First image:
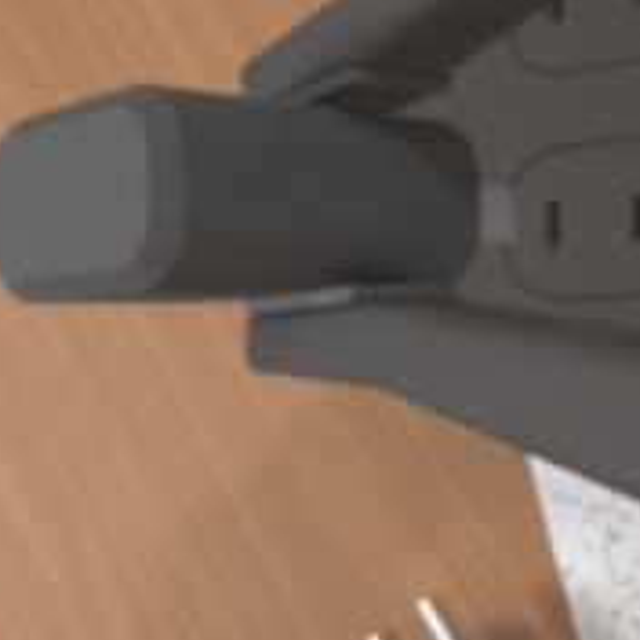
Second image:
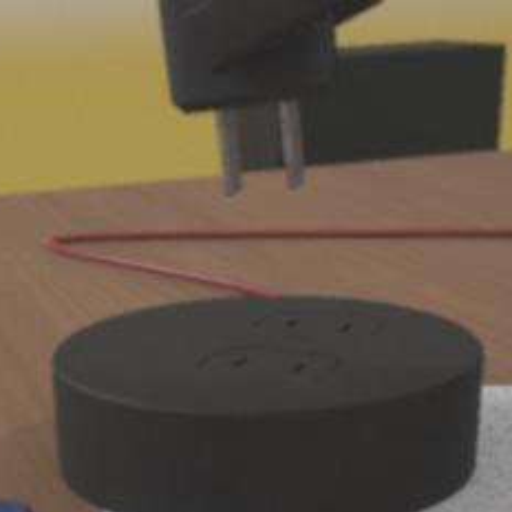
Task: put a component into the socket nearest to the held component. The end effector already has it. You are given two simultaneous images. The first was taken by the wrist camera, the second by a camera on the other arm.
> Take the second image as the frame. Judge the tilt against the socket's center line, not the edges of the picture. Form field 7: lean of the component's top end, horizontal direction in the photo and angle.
Left, 6°
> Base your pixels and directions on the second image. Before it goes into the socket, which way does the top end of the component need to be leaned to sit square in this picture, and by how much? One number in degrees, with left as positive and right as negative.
-6°
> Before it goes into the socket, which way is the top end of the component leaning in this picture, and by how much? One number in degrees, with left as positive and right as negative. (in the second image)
6°
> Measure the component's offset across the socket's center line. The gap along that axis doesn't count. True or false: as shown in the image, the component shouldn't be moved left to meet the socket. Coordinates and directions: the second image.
True
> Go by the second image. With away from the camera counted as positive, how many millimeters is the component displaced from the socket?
-2.5 mm
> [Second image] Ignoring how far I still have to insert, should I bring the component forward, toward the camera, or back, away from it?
I should bring it back.
